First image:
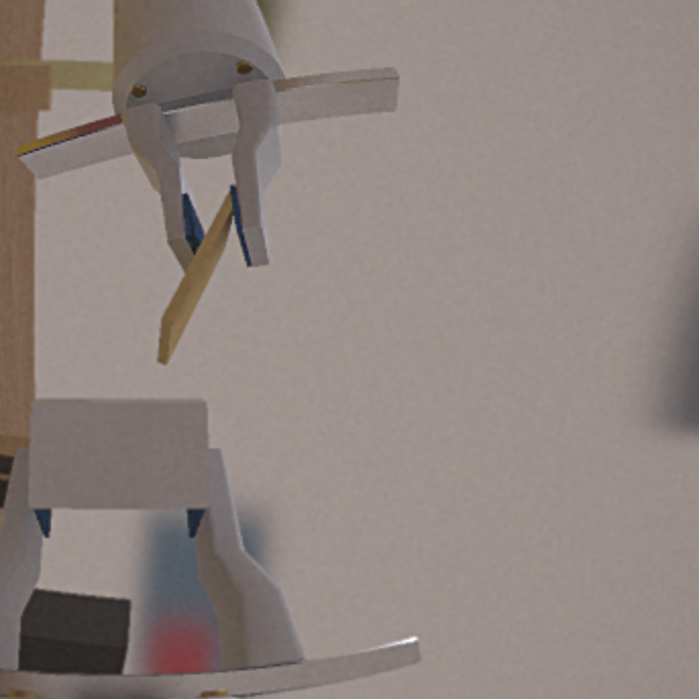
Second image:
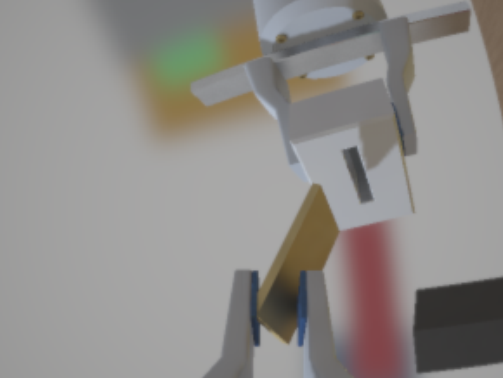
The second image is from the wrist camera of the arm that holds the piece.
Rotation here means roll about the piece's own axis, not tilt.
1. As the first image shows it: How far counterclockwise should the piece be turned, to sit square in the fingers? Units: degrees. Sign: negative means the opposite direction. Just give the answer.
21
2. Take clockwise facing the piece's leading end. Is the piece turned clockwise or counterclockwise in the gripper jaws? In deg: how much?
clockwise, 21°
